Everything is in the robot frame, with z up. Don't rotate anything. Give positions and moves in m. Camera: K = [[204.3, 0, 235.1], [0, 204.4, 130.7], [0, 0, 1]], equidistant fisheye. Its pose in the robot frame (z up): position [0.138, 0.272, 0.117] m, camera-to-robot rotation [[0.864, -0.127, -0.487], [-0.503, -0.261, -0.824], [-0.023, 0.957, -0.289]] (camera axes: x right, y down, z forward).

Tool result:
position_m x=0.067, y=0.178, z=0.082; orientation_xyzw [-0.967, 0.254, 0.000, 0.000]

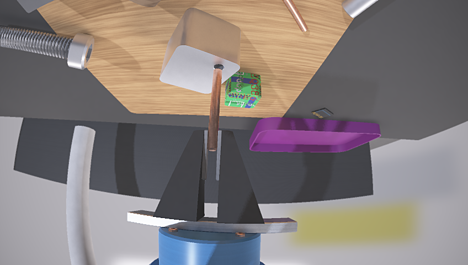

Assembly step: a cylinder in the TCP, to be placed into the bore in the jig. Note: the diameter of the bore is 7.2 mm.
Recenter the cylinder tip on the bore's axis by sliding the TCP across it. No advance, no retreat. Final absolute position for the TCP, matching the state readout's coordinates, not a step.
x=0.067, y=0.178, z=0.082
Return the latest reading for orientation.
[-0.967, 0.254, 0.000, 0.000]
